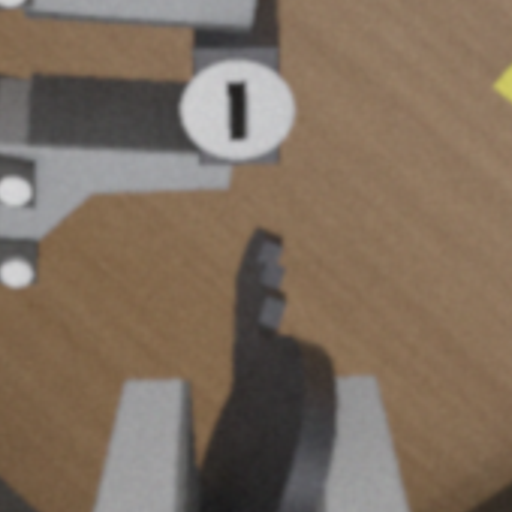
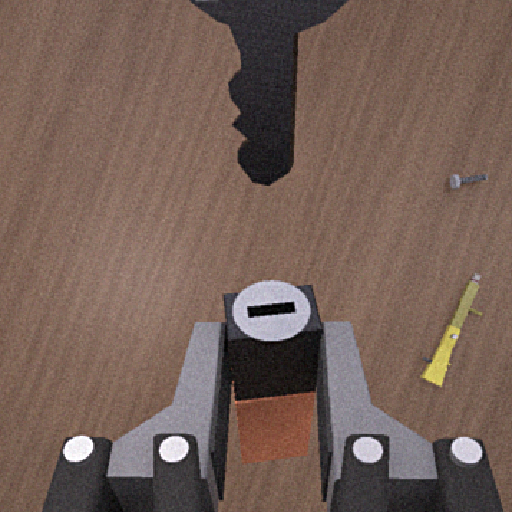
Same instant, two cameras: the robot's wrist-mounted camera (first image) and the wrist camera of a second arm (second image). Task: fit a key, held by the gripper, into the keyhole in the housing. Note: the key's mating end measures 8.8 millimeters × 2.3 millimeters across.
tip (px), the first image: (260, 237)
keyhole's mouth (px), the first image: (237, 111)
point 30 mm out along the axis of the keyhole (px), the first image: (234, 258)
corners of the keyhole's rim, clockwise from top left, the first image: (225, 80), (247, 80), (249, 140), (228, 140)
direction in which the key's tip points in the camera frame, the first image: [0.04, -0.75, 0.66]
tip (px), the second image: (263, 179)
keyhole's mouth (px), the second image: (271, 309)
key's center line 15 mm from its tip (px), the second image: (261, 83)
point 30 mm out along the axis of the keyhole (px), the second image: (271, 177)
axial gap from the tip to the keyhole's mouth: 27 mm
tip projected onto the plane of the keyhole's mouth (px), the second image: (265, 298)
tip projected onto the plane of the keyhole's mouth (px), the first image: (260, 105)
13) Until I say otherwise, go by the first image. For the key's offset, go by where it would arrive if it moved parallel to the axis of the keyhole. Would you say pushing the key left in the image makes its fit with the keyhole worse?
No
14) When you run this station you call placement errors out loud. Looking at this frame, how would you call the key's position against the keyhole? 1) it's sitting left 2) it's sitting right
2
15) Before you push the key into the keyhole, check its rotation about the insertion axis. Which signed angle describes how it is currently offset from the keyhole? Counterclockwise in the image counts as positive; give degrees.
-27.0°
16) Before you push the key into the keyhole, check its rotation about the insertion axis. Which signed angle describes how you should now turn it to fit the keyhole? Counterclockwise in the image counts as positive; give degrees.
+27.0°
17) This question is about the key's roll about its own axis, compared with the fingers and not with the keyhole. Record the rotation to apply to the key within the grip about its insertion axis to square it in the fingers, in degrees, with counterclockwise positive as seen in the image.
+27.0°
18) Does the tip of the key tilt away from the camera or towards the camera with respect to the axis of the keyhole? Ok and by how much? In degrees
0.1 degrees towards
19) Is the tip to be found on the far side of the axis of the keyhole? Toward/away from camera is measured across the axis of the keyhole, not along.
no
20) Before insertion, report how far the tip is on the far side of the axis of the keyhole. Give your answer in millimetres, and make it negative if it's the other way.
-1
